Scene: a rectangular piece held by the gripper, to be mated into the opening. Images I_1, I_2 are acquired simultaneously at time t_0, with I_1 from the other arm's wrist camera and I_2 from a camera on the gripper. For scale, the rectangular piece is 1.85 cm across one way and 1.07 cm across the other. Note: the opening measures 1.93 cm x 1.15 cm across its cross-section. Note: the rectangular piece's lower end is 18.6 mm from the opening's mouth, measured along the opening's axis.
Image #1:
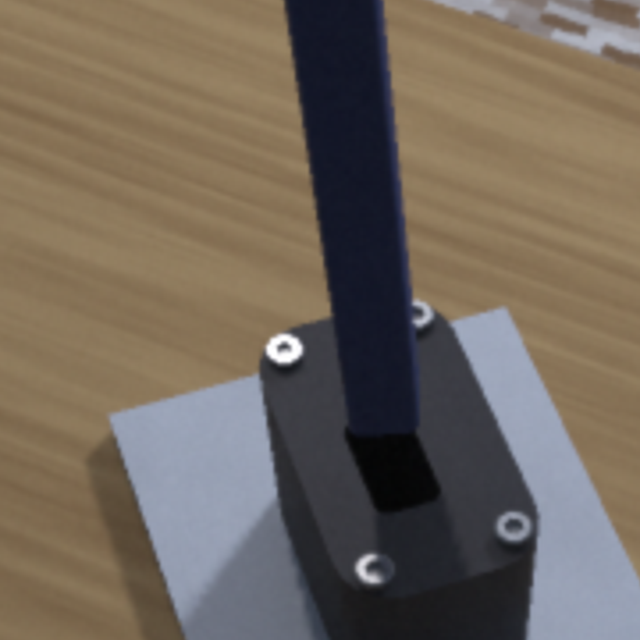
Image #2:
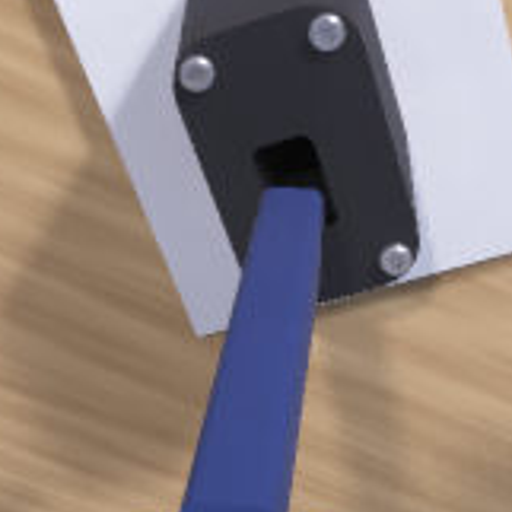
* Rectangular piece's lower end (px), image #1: (384, 391)
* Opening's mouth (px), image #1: (391, 461)
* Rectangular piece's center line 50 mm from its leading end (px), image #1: (347, 100)
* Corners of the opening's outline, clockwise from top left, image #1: (339, 425), (405, 407), (445, 498), (378, 517)
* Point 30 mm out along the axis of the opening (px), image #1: (387, 341)
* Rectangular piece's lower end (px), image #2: (290, 240)
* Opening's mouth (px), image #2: (295, 188)
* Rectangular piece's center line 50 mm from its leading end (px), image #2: (266, 363)
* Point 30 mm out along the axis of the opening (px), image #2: (294, 272)
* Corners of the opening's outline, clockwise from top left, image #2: (249, 150), (310, 132), (340, 224), (281, 240)
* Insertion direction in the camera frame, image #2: [0.04, -0.65, 0.76]
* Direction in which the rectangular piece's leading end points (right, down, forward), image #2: [0.10, -0.52, 0.85]
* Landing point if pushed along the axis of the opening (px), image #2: (291, 189)
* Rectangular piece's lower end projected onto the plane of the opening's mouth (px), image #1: (387, 462)
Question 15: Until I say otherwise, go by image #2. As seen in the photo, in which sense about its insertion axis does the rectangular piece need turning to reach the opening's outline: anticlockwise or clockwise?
anticlockwise
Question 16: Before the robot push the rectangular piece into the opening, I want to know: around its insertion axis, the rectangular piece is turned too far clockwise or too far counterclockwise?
Too far clockwise
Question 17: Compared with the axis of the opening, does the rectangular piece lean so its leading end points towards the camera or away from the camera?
Away
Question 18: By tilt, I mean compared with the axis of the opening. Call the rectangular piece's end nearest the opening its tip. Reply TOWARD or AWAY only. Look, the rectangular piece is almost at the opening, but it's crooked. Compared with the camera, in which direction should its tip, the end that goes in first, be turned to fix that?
TOWARD
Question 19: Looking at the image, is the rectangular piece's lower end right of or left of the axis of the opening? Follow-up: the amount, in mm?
Left, 1 mm
